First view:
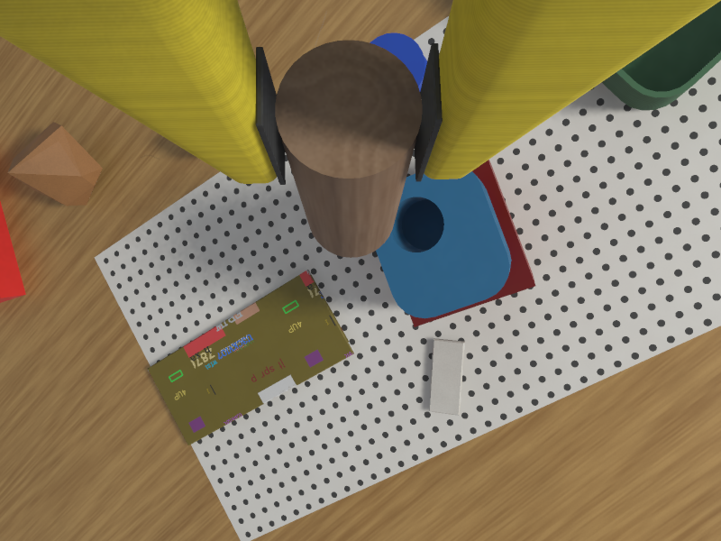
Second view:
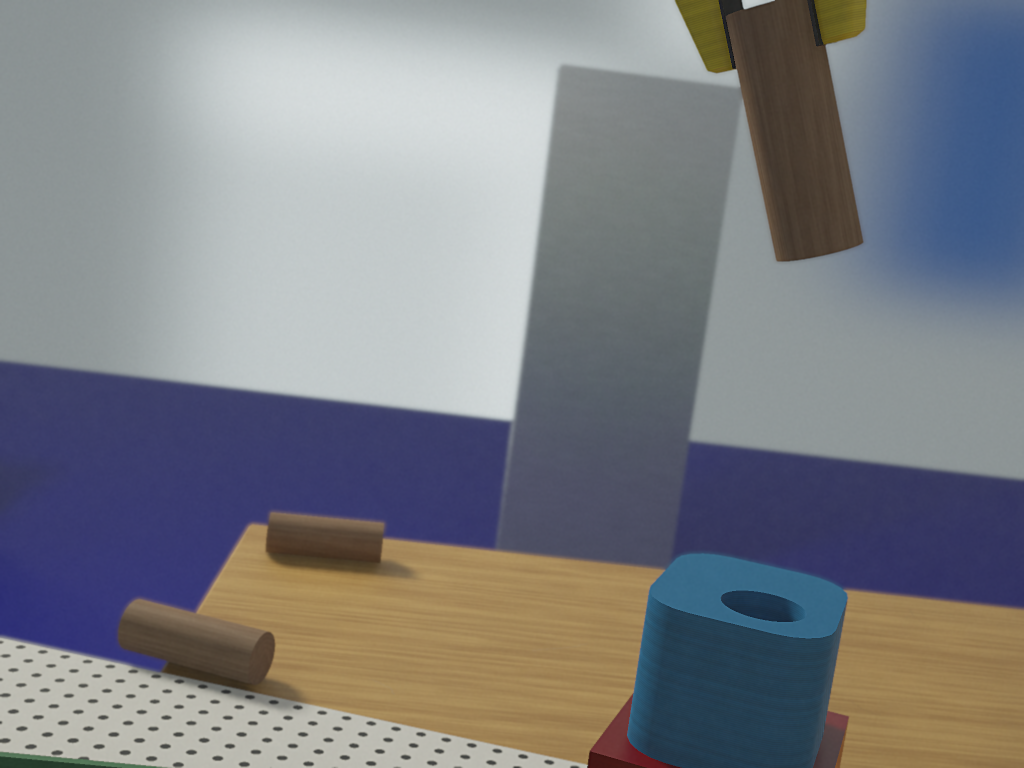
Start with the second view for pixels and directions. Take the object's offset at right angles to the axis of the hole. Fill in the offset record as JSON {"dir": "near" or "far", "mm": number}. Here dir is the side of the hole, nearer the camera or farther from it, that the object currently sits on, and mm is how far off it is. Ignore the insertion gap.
{"dir": "near", "mm": 2}

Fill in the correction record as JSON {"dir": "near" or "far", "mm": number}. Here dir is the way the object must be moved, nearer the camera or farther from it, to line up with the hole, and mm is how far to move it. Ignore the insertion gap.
{"dir": "far", "mm": 2}

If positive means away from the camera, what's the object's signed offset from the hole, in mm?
-2 mm

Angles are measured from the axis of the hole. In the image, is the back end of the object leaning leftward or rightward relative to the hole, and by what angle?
Leftward, 20°

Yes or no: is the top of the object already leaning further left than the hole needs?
yes

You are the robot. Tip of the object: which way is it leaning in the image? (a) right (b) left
a

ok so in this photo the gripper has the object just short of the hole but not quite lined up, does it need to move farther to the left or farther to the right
farther to the right

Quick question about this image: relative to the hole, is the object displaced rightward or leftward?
It's displaced leftward.
